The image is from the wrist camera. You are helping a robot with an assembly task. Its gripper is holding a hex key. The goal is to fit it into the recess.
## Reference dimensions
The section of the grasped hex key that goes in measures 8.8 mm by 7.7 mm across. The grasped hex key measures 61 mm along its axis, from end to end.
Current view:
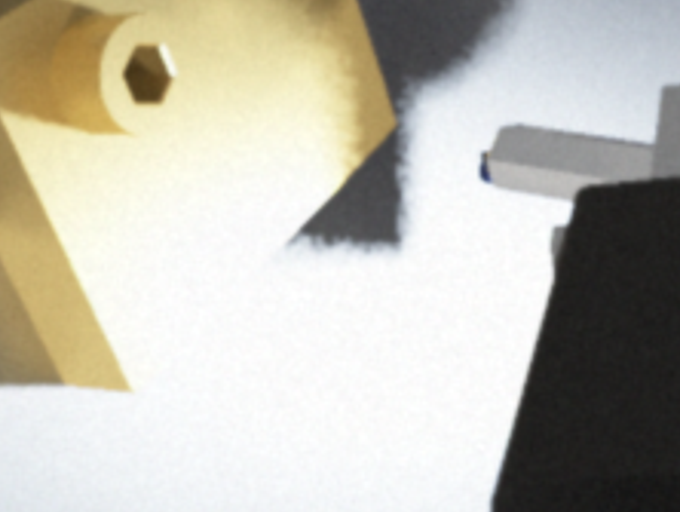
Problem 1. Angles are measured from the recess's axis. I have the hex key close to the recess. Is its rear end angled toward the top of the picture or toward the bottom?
Bottom
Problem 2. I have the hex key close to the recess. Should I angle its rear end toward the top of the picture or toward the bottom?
Top
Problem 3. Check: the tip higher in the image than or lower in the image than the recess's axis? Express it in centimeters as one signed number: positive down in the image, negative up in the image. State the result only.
+0.95
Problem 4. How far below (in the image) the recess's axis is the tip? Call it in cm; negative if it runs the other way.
+0.95
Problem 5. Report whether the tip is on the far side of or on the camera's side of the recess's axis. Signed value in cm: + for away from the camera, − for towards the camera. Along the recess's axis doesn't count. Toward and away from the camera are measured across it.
-0.58
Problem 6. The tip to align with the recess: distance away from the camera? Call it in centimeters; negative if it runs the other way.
+0.58
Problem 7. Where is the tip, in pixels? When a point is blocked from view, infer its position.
[503, 155]
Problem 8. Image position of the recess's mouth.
[149, 74]
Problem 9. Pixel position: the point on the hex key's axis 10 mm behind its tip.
[576, 167]
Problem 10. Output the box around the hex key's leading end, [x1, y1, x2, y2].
[486, 127, 520, 184]
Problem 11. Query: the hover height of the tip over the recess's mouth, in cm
5.99
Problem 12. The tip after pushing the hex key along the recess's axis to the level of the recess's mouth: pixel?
[113, 143]
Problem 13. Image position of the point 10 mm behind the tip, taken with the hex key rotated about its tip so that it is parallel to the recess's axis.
[578, 157]
